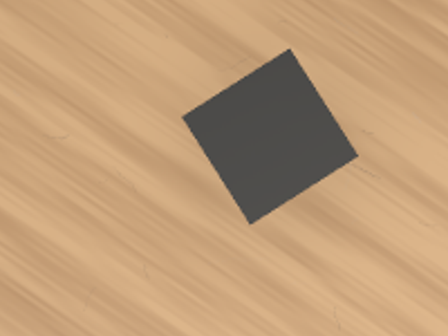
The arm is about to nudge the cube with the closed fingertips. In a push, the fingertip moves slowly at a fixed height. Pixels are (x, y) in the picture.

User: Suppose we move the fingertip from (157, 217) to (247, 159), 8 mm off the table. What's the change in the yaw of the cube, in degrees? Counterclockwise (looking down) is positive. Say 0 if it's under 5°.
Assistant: 0

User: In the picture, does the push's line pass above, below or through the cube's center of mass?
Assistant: Through it

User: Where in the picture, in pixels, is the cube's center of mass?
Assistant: (272, 139)

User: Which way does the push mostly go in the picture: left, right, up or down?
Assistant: right
